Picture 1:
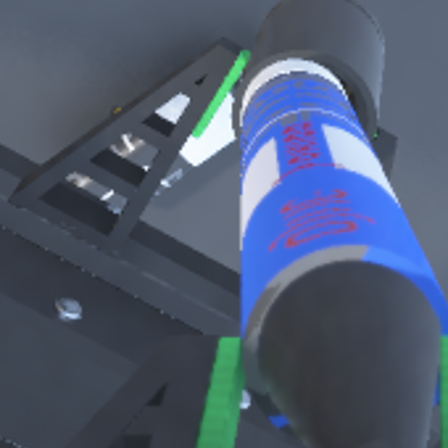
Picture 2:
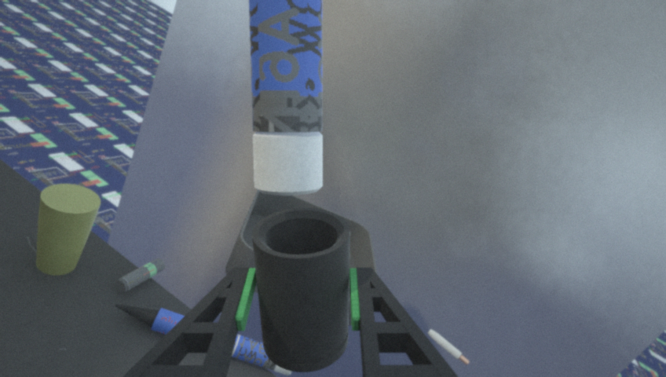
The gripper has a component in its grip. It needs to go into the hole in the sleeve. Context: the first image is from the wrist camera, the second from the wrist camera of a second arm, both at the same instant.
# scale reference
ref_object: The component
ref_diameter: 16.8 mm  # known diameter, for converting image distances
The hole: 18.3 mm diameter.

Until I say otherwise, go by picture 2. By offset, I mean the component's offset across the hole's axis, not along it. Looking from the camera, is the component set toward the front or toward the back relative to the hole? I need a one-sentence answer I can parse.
It is set toward the back.
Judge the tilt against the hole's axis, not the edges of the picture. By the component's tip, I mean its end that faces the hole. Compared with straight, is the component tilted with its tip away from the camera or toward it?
It's tilted with its tip toward the camera.
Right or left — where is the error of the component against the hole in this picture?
Left
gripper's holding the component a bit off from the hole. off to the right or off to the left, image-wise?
to the left
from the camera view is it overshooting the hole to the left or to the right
to the left
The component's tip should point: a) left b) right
b
